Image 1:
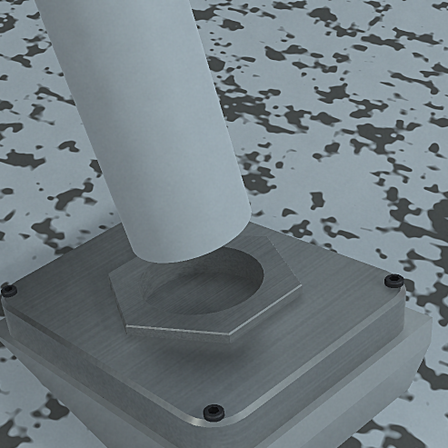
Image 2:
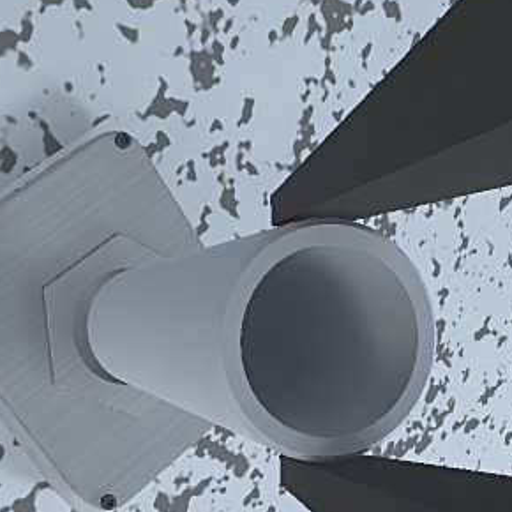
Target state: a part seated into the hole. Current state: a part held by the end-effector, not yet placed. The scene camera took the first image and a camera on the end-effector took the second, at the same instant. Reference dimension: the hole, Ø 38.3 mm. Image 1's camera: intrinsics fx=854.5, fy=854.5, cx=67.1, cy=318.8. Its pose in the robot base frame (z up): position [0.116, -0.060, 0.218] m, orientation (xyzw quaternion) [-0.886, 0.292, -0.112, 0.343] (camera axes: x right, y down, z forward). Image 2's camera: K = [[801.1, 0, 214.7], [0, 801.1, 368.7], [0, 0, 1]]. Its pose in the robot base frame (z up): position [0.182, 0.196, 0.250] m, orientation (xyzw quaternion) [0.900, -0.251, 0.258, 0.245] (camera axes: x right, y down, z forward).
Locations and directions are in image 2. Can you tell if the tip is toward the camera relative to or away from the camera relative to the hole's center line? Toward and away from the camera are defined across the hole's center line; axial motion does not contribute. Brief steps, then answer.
Image 2: tip at (147, 327), hole at (128, 326)
Image 1: tip at (190, 226), hole at (200, 278)
Let g be the gap along the axis, d the offset away from image 2's camera, and s the offset downward in image 2
s ≈ -0.5 mm
In image 2 it looks 5.5 mm out along the axis: 0.36 g + 0.93 d = 5.5
In image 1 it looks 15.5 mm out along the axis: 0.84 g - 0.01 d - 0.54 s = 15.5
Solving: g = 18.1 mm, d = -1.1 mm
Final answer: Toward
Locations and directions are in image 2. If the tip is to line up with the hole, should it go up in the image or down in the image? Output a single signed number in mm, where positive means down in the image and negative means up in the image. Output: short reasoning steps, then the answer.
Tip at (147, 327), hole at (128, 326)
Gap along the axis ≈ 18.1 mm
Pushed straight in, it lands at (125, 324)
Its miss has a component of 1.6 px up in the image
Scale that way ≈ 3.05 px/mm
Offset = 1.6 / 3.05 = 0.5 mm
Final answer: 0.5
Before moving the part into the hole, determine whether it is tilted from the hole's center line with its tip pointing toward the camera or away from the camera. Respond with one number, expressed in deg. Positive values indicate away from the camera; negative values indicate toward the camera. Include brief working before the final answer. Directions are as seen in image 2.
If it were straight, the part would be seen about 23° from end-on
It's seen about 12° from end-on
Its back end leans 23 - 12 = 11° toward the camera, so its tip points away from the camera
Final answer: 11
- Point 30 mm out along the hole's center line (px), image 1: (189, 191)
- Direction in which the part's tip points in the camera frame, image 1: [0.36, 0.78, 0.51]
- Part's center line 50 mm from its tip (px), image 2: (188, 330)
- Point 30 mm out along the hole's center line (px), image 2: (165, 330)
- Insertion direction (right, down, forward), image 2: [-0.46, -0.09, 0.88]
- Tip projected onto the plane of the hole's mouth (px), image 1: (196, 278)
